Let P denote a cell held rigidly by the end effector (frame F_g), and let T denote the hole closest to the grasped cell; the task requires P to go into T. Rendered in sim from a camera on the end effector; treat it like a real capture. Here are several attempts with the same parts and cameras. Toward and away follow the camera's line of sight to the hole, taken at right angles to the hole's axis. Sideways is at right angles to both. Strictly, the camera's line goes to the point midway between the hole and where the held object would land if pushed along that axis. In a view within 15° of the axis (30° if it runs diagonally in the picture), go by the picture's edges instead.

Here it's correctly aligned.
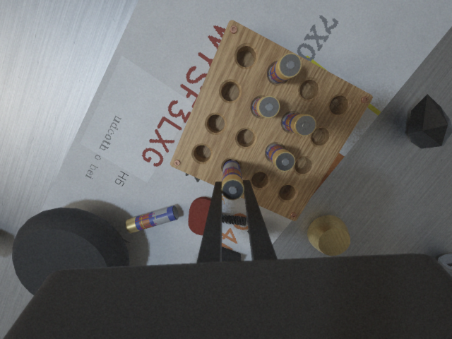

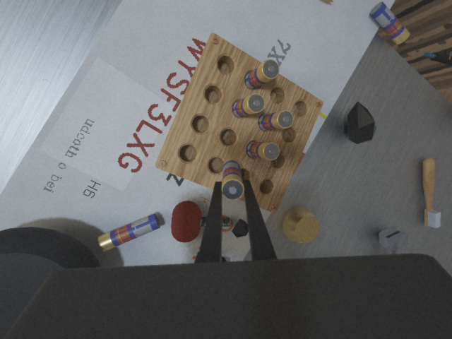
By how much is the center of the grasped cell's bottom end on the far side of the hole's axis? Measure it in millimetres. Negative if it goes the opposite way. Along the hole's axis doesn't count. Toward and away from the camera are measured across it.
8.7
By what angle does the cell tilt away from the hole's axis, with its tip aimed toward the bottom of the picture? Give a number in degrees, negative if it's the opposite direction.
-14
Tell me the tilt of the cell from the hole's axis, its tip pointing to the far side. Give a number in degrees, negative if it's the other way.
12
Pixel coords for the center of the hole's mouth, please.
x=217, y=165

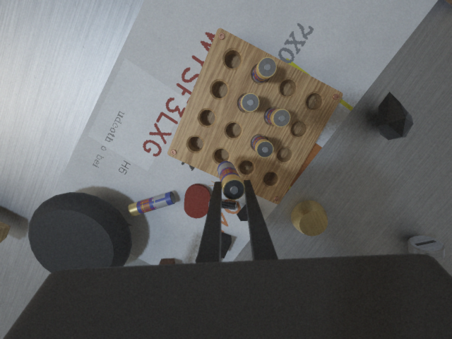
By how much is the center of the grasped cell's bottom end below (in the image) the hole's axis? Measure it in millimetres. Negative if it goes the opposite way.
3.8
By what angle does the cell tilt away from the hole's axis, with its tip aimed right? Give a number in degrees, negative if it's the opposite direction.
-6
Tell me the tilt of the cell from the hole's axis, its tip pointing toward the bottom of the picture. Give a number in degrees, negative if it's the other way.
1
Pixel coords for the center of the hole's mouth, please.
x=221, y=156

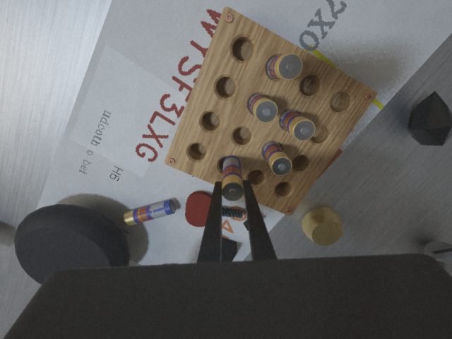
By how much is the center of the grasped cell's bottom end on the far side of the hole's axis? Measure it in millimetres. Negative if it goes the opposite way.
-2.1
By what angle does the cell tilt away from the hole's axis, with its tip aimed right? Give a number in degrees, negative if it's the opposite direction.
0
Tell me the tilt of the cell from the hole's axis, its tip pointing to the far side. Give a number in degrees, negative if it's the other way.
1
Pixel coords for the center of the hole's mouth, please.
x=227, y=165
